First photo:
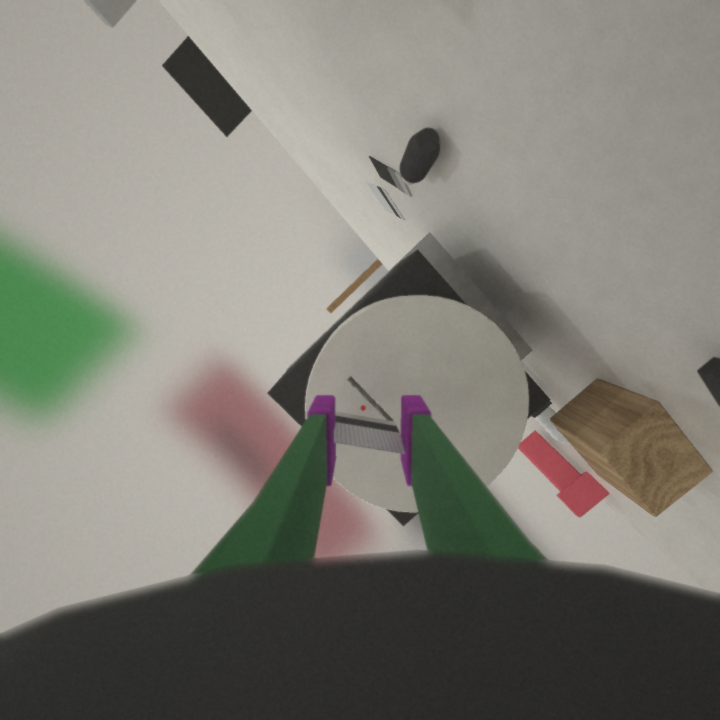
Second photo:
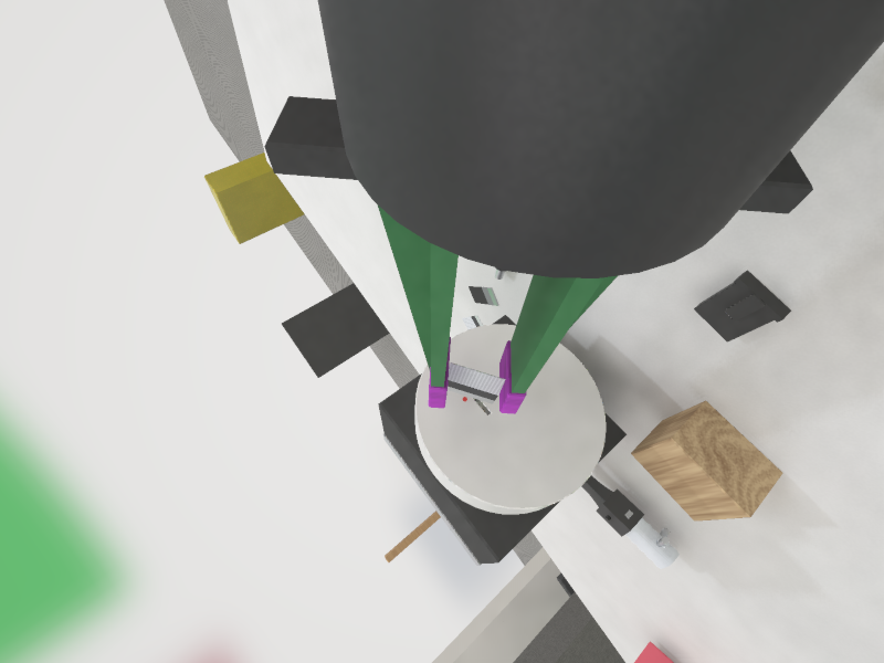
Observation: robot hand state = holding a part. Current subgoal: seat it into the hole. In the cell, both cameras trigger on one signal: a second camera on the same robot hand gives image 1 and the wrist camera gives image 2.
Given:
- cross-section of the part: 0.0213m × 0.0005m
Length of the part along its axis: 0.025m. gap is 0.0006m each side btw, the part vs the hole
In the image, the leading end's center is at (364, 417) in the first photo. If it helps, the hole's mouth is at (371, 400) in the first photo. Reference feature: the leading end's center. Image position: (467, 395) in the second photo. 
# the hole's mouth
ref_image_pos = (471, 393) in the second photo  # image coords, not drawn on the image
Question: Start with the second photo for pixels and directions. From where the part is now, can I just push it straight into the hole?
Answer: Not yet. Swing the part's back end 3° left, pivoting on its leading end. Twist it 35° clockwise, as seen from its back end. Move the part 1 mm right and 4 mm away from the camera. Then slide it straight in.

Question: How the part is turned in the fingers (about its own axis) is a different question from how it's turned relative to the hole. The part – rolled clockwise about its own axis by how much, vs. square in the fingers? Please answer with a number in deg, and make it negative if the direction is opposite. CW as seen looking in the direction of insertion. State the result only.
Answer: 12
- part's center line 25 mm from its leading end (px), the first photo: (371, 447)
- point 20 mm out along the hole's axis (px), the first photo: (374, 418)
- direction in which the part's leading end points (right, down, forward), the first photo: [-0.07, -0.19, 0.98]
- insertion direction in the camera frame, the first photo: [-0.02, -0.17, 0.99]
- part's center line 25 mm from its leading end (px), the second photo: (479, 372)
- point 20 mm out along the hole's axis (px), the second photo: (478, 374)
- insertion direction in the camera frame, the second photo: [-0.06, 0.50, 0.86]
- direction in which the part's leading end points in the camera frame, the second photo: [-0.11, 0.47, 0.87]
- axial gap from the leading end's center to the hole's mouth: 7 mm
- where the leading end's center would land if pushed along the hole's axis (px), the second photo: (465, 401)
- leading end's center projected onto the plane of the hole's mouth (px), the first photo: (363, 410)

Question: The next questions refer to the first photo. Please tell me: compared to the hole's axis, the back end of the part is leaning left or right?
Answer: right

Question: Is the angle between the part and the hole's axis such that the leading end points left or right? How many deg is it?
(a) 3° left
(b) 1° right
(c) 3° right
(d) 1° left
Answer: a

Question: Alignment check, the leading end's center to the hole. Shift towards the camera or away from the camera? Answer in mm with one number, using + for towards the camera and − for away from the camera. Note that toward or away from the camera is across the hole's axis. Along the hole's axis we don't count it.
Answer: 3

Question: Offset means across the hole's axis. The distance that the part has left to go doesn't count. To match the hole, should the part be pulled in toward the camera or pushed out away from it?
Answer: Pulled in

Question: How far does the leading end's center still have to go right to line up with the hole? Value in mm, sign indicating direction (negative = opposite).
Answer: 3

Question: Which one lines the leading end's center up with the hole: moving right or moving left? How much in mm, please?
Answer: right, 3 mm
